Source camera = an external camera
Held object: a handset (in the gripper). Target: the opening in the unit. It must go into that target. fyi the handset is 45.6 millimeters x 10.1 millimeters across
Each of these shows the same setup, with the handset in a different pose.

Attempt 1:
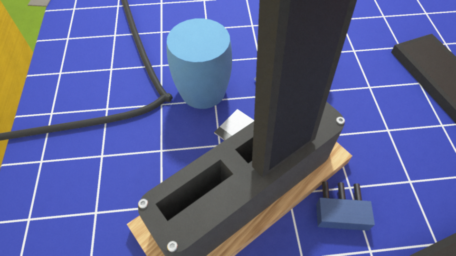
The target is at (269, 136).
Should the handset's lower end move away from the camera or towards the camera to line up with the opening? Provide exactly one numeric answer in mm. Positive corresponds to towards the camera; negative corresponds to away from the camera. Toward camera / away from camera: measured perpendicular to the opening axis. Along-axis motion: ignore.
-11
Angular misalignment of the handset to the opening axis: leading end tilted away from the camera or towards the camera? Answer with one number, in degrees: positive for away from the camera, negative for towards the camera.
-1.6
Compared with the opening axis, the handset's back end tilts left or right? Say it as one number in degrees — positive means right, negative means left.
-2.4

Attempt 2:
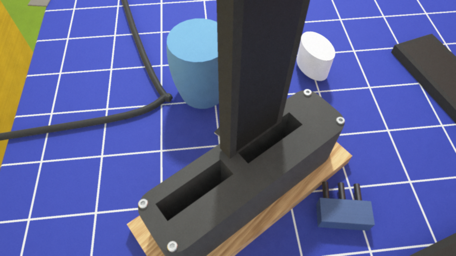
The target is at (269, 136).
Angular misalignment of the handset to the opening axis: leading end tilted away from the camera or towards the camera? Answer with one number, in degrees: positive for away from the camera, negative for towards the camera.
0.1
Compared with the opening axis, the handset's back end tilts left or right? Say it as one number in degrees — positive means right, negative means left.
0.4

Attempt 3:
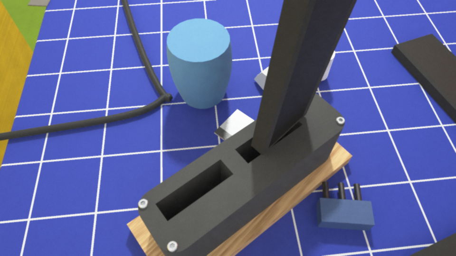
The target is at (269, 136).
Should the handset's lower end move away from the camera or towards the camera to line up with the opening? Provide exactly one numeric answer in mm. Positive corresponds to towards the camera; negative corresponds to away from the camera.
6
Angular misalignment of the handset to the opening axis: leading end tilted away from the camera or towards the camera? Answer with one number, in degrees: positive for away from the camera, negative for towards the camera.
2.6
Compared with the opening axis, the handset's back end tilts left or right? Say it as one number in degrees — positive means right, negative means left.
3.4

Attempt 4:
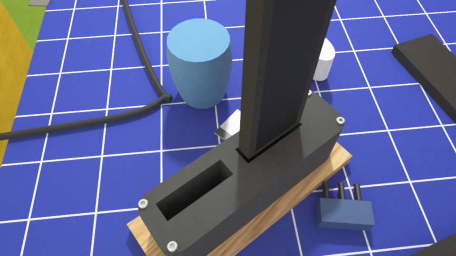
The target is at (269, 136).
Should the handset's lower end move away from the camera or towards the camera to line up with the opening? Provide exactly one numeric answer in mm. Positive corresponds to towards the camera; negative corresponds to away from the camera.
0
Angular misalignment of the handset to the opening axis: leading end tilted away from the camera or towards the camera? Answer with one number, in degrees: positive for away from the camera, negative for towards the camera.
0.0
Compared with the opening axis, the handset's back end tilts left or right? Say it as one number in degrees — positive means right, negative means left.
0.0

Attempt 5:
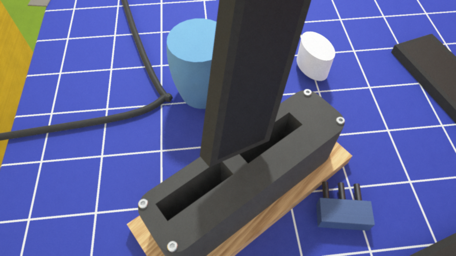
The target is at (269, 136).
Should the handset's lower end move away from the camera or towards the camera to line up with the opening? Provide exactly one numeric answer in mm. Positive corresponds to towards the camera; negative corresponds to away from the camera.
-22
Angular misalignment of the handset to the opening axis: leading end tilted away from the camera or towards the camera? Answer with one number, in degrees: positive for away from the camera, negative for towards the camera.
-16.2
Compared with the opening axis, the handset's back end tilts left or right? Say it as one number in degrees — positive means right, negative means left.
5.8

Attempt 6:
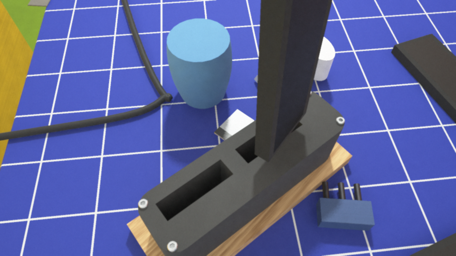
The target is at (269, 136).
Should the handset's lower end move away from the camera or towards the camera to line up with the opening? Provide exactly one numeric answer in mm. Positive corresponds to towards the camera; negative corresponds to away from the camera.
-2
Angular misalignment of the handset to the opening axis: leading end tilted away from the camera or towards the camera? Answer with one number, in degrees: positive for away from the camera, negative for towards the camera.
-0.2
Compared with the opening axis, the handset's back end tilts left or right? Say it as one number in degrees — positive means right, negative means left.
-2.6

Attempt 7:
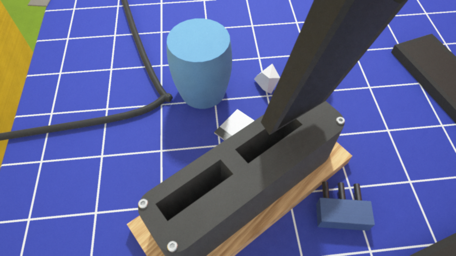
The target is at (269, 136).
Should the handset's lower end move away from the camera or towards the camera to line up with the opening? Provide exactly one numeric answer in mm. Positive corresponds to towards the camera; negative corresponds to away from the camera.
14
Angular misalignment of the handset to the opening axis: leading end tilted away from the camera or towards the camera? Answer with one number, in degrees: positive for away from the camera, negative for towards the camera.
13.7
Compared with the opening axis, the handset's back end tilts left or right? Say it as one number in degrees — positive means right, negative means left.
7.0
